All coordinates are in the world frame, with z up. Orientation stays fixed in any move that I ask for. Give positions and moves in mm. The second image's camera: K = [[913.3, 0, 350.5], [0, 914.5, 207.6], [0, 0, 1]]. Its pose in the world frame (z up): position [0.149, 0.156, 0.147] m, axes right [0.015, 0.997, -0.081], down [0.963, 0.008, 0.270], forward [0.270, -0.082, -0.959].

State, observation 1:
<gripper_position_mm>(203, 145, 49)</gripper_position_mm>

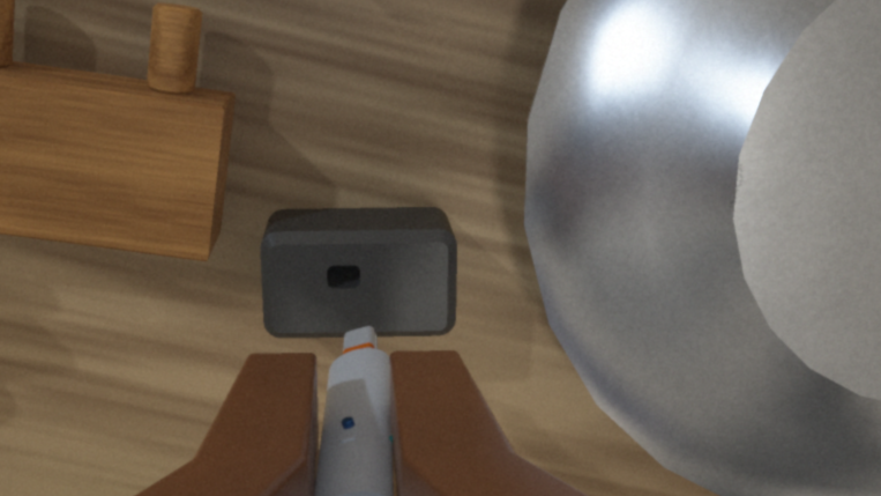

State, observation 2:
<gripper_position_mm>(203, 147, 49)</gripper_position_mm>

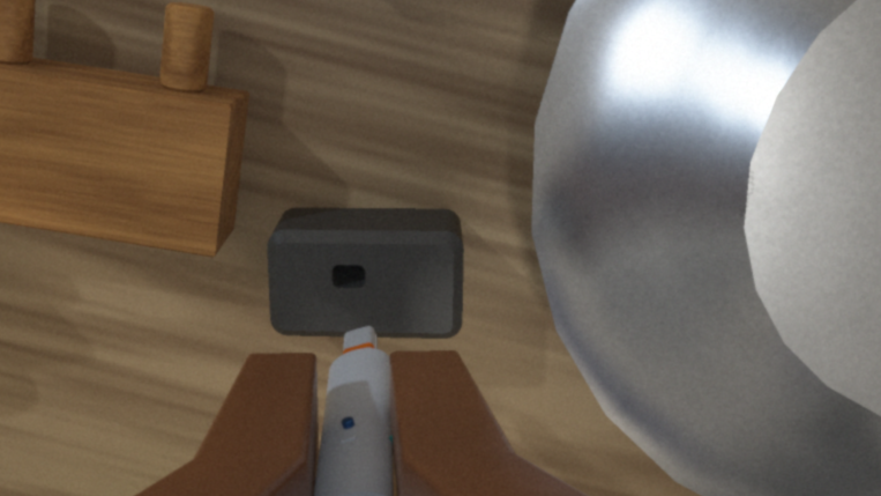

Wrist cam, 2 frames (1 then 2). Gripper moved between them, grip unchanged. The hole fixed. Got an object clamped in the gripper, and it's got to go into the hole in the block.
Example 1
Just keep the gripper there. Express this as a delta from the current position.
(0, 0, 0)

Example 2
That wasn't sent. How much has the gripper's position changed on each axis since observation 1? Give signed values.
(0, 2, 0)
